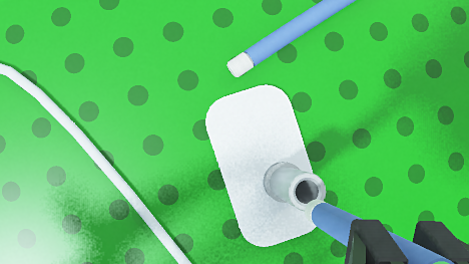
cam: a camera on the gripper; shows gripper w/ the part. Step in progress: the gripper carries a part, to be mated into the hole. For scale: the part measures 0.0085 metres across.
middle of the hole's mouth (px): (307, 192)
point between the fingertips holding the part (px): (391, 252)
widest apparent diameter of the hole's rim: 24 px
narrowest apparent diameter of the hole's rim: 23 px
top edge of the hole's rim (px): (307, 180)
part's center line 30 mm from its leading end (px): (340, 224)
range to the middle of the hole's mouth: 19.5 cm
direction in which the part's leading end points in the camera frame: [-0.01, -0.17, 0.99]
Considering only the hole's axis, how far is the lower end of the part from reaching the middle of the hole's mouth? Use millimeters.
Hard to tell when looking along the axis: probably 7 to 28 mm. A side view would help.
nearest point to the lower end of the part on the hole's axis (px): (315, 195)
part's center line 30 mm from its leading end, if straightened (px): (340, 224)
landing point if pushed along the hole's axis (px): (307, 206)
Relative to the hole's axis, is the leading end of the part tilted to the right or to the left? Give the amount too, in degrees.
0°
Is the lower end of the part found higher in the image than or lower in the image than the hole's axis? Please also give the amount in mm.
lower, 5.4 mm
